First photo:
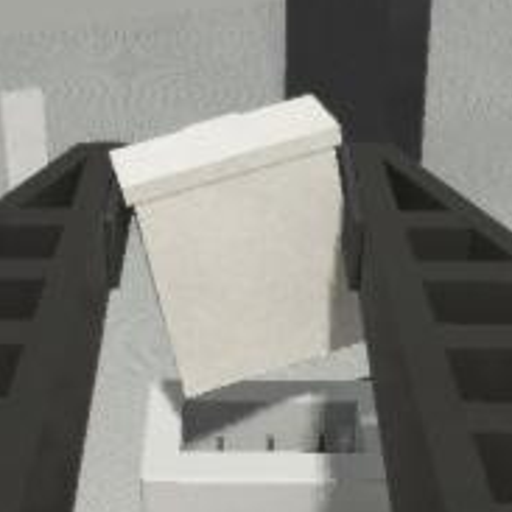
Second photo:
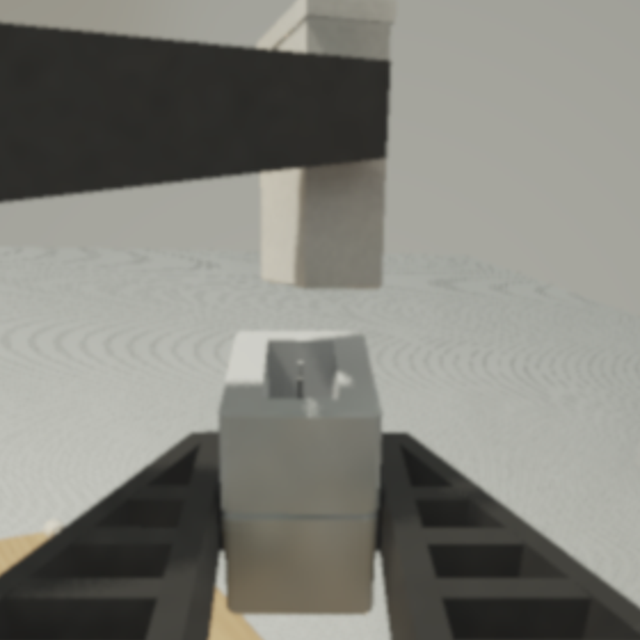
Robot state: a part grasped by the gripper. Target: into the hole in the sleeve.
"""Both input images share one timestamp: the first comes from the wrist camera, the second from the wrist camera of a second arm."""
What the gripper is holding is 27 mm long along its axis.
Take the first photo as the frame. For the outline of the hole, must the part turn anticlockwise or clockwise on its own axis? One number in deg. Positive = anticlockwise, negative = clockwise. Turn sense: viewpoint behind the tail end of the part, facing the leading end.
-15
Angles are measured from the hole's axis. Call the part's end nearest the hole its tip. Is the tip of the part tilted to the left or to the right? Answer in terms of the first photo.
The tip is tilted to the right.
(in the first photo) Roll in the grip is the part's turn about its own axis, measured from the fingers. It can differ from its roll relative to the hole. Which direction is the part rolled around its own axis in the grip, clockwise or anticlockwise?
anticlockwise
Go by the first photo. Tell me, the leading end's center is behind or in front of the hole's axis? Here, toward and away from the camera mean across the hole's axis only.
behind
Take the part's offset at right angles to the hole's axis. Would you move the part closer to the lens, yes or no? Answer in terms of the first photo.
Yes
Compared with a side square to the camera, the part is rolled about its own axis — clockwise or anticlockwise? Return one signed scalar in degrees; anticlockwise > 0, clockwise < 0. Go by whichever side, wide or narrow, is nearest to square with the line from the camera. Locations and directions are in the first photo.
9
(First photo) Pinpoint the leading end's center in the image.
[266, 349]
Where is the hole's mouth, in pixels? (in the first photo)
[271, 425]
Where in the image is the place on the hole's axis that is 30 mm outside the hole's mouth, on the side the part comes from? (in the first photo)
[277, 205]
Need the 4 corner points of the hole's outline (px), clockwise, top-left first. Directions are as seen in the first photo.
[182, 400], [357, 401], [365, 453], [179, 451]
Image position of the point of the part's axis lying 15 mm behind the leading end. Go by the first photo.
[243, 240]
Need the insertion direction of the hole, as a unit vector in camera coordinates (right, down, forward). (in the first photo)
[0.00, 0.88, 0.48]
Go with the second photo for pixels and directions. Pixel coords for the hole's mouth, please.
[300, 366]
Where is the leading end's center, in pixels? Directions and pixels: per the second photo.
[316, 284]
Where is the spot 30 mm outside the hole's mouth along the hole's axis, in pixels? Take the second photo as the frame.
[301, 93]
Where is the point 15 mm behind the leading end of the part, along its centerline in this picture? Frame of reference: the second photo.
[318, 146]
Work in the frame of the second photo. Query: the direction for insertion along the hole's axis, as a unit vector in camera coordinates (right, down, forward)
[-0.01, 0.90, 0.44]
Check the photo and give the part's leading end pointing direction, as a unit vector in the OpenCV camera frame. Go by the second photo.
[-0.01, 0.97, 0.26]
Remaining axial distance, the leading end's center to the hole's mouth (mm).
10 mm
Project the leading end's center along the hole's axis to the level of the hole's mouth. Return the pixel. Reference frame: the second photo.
[315, 364]
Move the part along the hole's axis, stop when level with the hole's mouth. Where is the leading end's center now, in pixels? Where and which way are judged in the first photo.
[265, 415]
